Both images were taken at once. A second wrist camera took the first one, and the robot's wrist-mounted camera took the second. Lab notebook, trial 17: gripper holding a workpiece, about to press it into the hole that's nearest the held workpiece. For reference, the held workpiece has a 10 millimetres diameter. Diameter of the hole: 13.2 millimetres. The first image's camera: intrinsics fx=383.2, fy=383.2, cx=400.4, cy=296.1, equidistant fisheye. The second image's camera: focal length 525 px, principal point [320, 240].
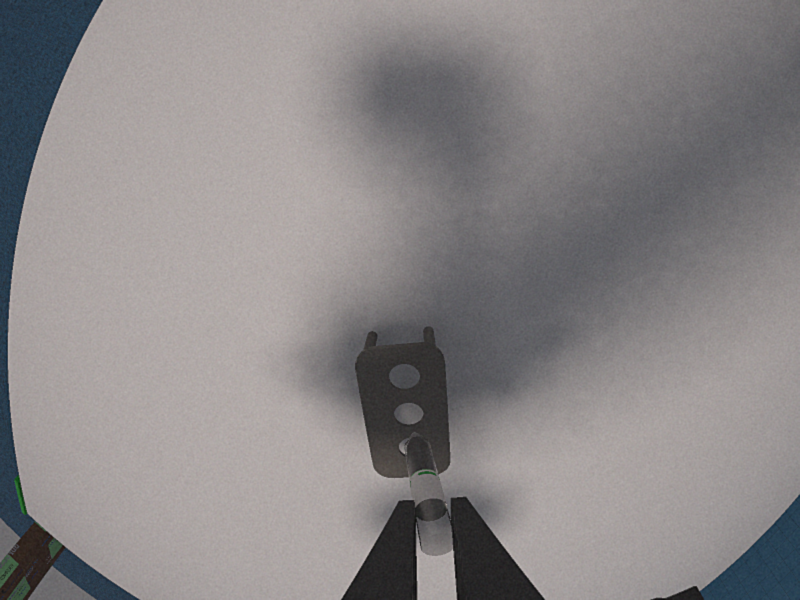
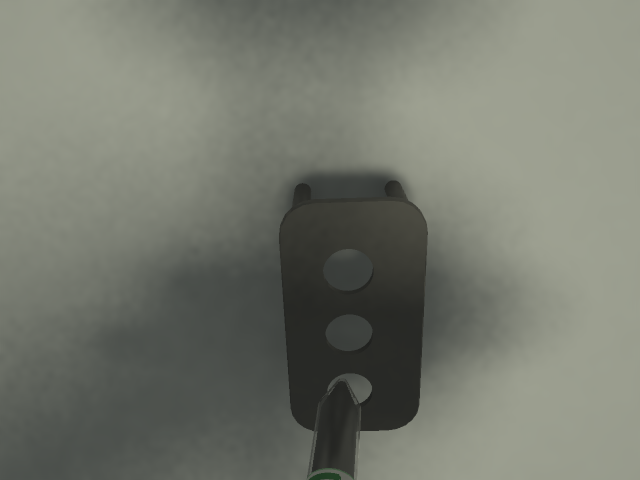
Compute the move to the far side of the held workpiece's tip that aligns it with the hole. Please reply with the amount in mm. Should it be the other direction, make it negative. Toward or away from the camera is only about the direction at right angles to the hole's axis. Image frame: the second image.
-2

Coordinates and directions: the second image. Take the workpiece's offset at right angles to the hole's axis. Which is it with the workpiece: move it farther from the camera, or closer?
Move it closer to the camera, 2 mm.

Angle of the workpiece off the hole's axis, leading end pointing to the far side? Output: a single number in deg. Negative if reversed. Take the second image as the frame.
-4

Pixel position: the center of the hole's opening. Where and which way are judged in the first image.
[408, 415]

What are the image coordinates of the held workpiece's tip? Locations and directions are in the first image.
[414, 434]

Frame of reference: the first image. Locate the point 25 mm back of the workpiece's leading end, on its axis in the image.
[422, 472]

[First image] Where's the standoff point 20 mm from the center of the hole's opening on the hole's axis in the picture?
[408, 443]

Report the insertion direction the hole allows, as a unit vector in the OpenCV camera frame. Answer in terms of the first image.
[0.02, -0.29, 0.96]

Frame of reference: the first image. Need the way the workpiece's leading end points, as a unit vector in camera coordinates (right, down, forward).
[-0.08, -0.21, 0.97]

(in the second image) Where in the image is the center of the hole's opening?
[349, 335]

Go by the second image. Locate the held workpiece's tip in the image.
[342, 382]

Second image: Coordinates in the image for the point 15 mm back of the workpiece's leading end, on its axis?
[337, 429]

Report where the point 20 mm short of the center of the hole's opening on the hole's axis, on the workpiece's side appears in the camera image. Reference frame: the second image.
[353, 381]

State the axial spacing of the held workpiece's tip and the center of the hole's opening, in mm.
17

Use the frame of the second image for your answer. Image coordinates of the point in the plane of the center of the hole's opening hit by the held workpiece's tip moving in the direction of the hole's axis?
[339, 341]

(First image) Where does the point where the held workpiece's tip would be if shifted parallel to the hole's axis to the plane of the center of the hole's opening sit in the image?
[414, 410]

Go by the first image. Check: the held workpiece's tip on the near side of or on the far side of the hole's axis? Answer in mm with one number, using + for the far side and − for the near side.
-2

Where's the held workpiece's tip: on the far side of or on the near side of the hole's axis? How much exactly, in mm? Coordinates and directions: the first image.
2 mm to the near side
